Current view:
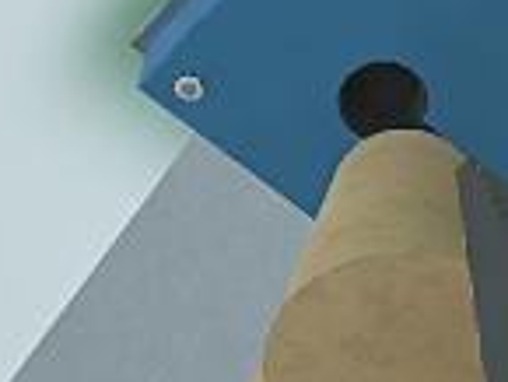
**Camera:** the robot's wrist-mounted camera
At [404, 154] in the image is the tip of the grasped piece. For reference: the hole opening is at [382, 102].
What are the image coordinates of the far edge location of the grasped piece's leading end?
[407, 190]
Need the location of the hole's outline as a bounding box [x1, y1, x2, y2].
[340, 64, 424, 139]
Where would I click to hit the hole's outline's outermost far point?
[386, 138]
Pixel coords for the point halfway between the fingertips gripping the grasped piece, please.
[408, 267]
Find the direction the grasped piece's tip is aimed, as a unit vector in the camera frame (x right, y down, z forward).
[0.03, -0.46, 0.89]
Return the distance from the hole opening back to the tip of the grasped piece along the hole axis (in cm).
1.15 cm
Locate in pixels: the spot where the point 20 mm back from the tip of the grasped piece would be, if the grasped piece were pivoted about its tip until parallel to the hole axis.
[413, 235]
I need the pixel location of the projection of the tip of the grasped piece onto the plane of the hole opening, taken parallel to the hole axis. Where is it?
[399, 116]
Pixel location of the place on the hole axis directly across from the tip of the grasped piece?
[386, 140]
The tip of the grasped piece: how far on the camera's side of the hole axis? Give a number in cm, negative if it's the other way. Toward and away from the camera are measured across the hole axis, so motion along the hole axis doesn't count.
-0.25
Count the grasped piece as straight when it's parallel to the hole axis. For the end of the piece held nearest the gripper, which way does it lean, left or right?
left
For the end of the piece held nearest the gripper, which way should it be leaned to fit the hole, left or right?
right
